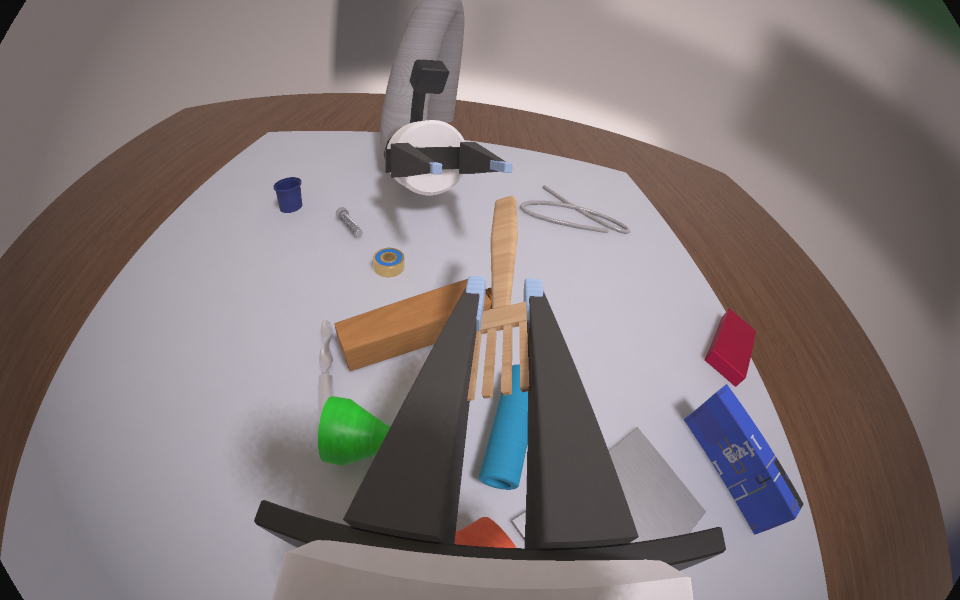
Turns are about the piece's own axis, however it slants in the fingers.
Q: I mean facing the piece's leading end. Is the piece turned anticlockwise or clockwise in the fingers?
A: clockwise
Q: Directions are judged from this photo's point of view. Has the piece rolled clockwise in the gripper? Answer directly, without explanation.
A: no
